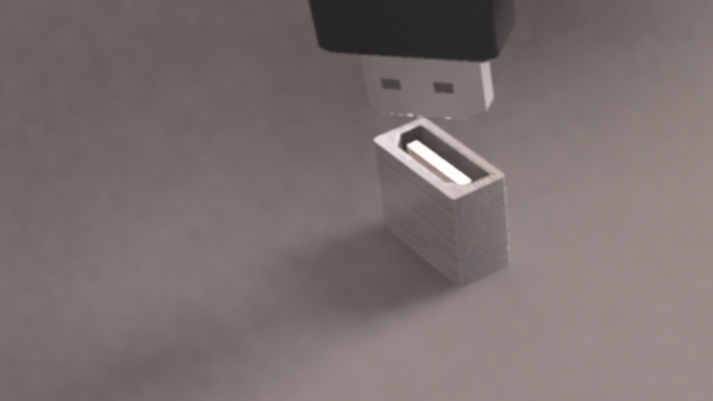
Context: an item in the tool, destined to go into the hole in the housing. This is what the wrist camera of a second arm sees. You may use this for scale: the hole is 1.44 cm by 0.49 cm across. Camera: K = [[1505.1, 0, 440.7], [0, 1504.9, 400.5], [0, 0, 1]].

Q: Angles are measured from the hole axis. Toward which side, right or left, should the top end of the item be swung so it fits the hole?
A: right

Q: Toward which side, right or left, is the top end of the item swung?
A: left

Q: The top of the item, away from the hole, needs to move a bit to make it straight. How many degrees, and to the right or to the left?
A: 3° to the right

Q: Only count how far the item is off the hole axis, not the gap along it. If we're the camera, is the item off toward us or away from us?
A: toward us

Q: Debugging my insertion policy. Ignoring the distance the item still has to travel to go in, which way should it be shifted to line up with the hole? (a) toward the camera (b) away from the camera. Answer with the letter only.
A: b

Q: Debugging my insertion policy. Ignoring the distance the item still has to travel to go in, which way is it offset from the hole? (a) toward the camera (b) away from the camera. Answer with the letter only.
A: a

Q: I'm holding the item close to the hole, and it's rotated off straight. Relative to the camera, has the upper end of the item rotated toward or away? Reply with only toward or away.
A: toward

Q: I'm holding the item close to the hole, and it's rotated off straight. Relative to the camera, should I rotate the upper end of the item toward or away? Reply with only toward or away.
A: away

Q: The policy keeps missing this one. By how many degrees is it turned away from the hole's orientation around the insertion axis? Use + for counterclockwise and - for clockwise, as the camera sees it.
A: 37°
